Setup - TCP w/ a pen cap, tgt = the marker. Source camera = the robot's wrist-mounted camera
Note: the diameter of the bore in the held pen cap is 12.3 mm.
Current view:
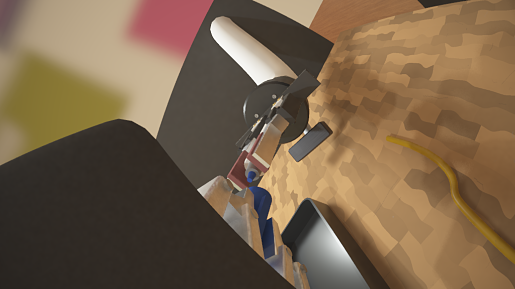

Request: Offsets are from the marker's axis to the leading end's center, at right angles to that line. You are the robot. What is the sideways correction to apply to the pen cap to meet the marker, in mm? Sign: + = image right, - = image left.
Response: -8.7 mm
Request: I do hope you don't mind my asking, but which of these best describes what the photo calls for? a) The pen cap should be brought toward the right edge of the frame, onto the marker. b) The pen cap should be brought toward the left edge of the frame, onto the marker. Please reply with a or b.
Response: b
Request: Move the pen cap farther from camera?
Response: Yes
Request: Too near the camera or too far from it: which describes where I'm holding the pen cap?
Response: Too near the camera.
